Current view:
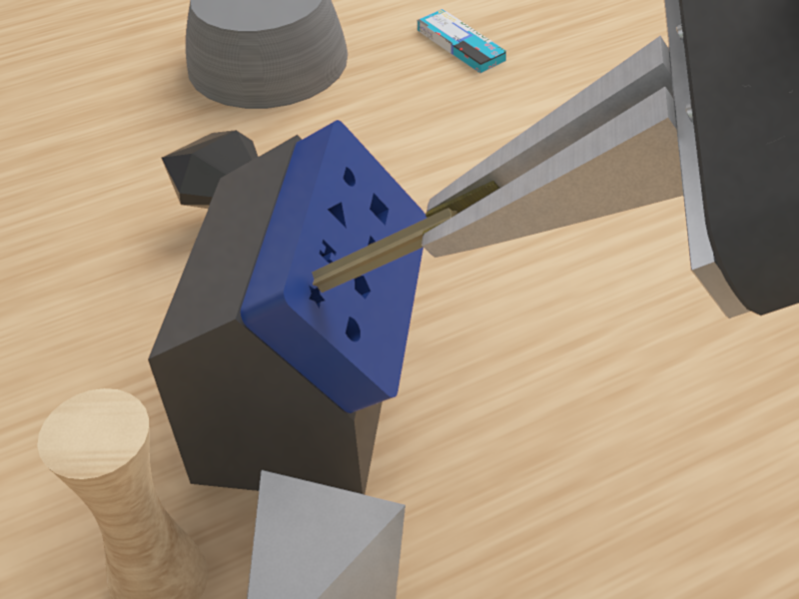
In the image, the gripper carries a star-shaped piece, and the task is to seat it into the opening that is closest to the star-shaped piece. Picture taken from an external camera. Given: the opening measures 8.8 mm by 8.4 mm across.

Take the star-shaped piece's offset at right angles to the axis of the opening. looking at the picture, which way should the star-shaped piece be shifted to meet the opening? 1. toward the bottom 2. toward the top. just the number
1
